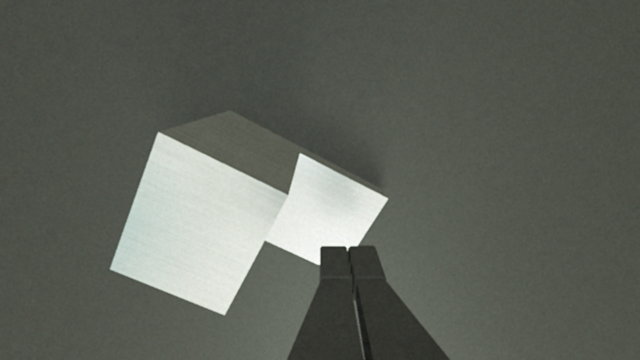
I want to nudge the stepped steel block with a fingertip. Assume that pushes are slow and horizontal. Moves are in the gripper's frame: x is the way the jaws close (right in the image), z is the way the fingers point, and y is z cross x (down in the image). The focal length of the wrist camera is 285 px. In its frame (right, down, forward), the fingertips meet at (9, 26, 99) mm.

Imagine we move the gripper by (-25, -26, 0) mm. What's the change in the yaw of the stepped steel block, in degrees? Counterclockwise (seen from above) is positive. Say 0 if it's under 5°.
20

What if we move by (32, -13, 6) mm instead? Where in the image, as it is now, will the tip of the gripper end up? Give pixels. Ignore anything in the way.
(437, 215)

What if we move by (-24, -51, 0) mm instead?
(271, 104)
